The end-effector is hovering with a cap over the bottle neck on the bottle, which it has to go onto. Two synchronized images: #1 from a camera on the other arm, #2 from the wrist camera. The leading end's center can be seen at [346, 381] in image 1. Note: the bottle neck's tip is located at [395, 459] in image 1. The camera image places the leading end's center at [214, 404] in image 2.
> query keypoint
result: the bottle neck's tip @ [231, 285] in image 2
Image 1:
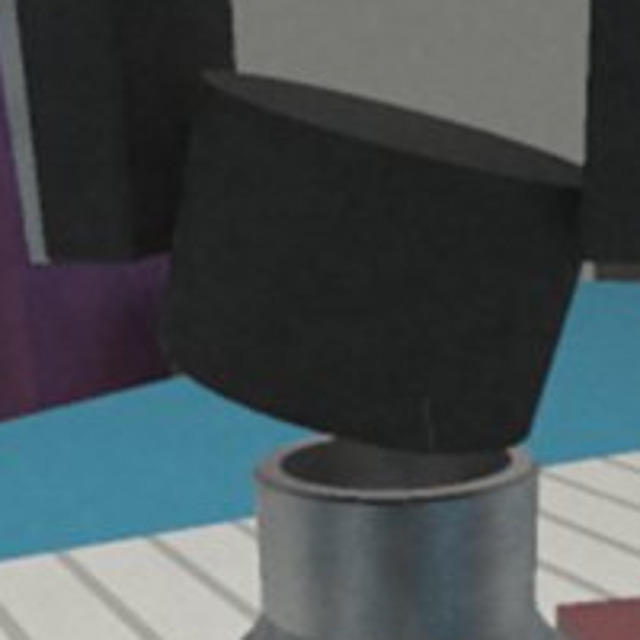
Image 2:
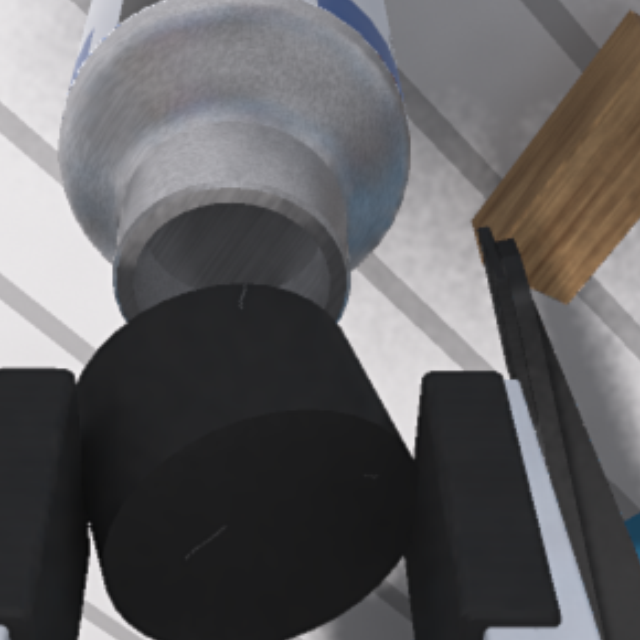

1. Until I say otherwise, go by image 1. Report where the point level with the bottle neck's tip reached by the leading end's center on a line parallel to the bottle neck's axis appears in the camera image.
[350, 485]
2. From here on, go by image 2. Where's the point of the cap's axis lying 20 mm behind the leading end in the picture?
[264, 530]
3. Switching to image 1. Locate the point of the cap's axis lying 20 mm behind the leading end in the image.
[404, 141]
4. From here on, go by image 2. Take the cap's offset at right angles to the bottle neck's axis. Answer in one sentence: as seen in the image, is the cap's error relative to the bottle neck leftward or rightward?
Its error is leftward.
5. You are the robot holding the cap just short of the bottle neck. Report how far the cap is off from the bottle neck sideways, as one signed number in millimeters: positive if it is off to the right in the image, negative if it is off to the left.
-1.5 mm
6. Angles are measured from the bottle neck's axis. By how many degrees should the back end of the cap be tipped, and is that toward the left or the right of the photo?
16°, toward the left.
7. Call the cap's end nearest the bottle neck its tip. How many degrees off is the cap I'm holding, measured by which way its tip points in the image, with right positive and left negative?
-16°
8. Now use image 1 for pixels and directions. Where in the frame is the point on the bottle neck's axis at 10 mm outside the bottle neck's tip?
[393, 353]
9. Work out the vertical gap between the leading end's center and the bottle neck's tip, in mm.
9.3 mm
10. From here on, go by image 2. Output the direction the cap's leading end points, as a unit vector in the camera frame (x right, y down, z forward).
[-0.28, -0.56, 0.78]
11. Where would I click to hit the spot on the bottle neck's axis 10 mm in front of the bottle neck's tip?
[230, 339]
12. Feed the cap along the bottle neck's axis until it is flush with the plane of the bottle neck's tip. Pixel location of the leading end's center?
[216, 352]
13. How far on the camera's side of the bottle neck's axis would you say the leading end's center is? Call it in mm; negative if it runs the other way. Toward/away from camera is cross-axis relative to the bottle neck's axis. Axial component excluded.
-9.8
